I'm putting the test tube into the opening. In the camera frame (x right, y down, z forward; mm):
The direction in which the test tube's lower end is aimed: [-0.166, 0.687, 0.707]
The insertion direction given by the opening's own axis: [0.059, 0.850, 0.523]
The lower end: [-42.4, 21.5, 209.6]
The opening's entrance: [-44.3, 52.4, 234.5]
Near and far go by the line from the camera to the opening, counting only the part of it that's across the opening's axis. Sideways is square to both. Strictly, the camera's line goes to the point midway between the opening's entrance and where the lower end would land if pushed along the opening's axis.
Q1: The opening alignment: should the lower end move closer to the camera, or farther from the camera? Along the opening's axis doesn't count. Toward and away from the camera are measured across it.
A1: farther
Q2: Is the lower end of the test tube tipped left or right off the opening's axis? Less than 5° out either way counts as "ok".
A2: left
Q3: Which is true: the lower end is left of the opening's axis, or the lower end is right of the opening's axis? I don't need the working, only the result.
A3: right
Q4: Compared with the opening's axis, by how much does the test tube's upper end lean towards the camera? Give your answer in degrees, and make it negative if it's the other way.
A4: 17
